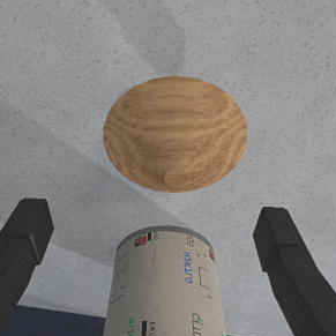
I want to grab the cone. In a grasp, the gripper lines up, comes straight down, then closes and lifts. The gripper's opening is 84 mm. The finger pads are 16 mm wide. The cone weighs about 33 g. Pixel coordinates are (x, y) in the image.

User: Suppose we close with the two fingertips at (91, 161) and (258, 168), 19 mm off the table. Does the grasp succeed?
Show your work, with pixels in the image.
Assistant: Way in: clear.
The fingers overlap it by 10 mm from their tips.
They meet a corner or a slope.
That's too steep for friction to hold.
Answer: No
